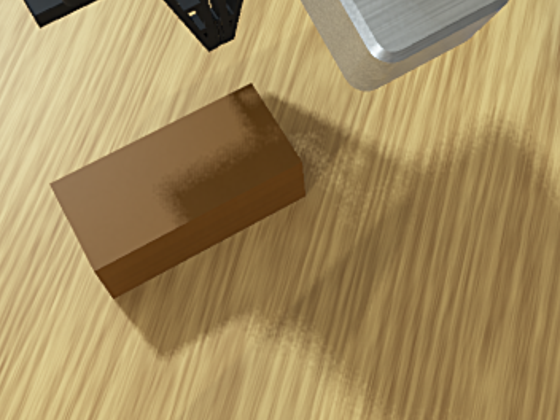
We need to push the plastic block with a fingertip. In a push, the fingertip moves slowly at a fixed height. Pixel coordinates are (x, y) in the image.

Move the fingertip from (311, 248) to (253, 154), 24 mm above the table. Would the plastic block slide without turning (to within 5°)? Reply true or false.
false
